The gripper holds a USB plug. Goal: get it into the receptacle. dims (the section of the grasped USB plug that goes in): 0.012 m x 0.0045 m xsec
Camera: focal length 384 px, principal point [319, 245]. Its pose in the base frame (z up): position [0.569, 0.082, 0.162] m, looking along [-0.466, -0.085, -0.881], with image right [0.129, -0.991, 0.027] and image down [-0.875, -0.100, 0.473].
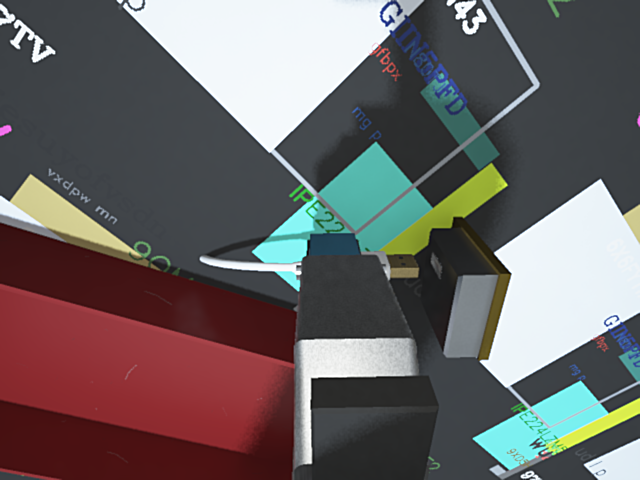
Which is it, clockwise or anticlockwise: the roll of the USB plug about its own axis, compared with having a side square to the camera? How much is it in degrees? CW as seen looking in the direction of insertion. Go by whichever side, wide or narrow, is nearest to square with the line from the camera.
31° clockwise
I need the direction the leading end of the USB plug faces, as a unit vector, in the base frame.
[0.14, -0.99, 0.01]
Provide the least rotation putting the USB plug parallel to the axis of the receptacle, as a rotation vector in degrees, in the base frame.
[1, 0, 0]
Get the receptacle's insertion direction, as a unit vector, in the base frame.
[0.14, -0.99, 0.00]
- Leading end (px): [415, 265]
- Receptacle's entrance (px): [436, 264]
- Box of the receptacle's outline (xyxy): [431, 252, 441, 277]
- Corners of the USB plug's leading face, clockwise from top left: [412, 253], [419, 268], [417, 277], [411, 262]
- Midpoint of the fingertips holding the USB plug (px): [332, 261]
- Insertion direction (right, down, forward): [1.00, -0.02, 0.02]
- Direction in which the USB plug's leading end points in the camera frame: [1.00, -0.01, 0.01]
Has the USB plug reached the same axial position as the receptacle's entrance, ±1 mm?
No
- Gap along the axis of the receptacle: 9.0 mm
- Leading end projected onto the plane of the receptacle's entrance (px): [436, 264]
